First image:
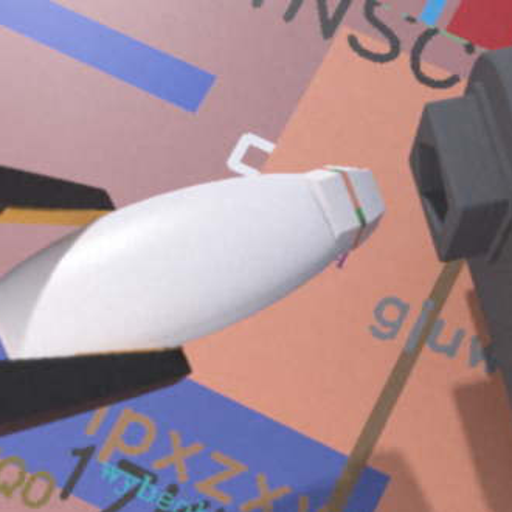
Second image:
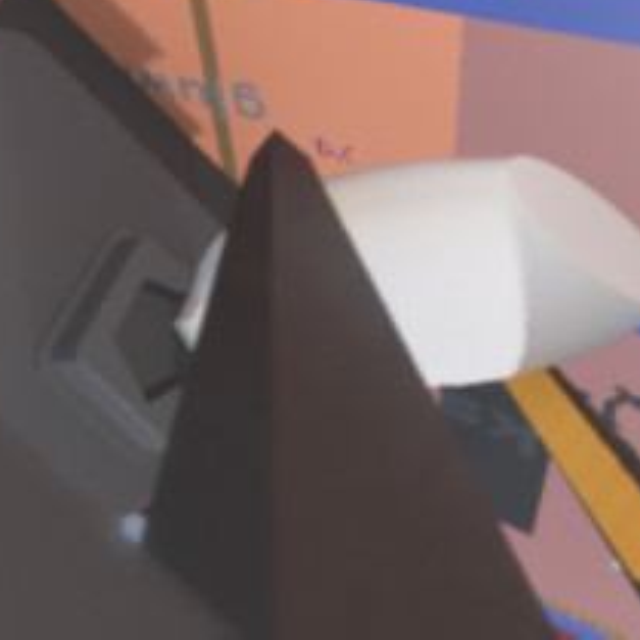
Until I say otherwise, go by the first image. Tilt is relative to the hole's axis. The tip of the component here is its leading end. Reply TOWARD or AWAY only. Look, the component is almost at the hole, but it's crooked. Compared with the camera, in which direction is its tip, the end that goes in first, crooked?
AWAY
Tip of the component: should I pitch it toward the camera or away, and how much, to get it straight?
Toward, 11°
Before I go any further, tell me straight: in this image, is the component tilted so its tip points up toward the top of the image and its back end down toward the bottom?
Yes
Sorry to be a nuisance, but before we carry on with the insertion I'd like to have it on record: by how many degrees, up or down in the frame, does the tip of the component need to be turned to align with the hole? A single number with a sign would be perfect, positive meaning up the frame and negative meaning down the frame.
-8°
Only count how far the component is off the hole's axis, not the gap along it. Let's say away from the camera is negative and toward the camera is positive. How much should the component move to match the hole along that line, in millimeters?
+2.8 mm
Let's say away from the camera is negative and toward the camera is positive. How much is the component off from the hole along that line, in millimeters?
-2.8 mm
